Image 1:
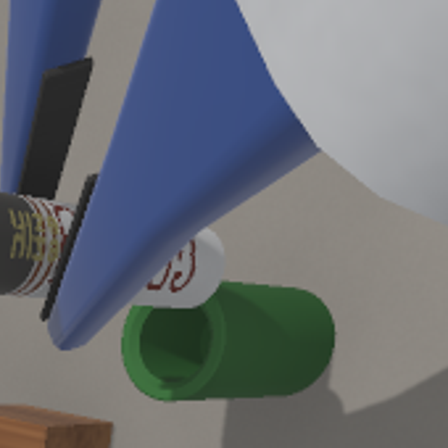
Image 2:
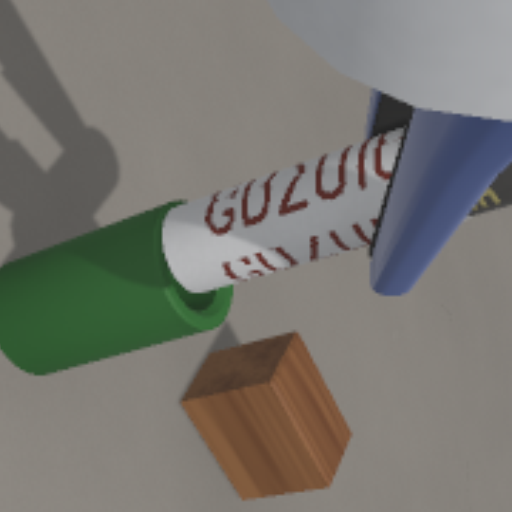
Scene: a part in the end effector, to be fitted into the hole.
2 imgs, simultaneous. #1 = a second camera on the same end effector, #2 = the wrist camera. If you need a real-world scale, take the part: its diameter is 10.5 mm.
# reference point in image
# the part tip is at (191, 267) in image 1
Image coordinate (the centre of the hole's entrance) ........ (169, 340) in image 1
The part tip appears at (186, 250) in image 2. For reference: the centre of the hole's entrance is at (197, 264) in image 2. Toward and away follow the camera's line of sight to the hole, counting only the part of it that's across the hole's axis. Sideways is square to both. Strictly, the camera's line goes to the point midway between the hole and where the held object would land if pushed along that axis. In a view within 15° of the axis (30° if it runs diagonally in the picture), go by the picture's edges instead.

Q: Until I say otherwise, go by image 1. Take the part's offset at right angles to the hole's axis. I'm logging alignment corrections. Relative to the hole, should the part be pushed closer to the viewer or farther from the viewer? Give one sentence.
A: It should be pushed farther from the viewer.
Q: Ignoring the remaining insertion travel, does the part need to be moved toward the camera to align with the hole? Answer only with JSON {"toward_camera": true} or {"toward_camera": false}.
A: {"toward_camera": false}
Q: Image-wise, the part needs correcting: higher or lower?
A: Lower
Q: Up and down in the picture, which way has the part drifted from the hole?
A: Up
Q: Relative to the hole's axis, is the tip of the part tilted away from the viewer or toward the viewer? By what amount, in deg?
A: Toward, 0.7°
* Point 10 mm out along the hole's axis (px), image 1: (126, 339)
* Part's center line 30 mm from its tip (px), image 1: (36, 249)
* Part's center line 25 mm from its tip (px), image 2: (370, 192)
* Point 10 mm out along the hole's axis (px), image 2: (258, 245)
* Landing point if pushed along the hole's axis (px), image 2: (144, 265)
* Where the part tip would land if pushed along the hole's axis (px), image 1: (219, 270)
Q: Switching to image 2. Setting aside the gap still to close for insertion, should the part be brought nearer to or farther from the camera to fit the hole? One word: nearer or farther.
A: farther
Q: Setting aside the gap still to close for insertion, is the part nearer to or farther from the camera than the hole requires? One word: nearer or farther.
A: nearer
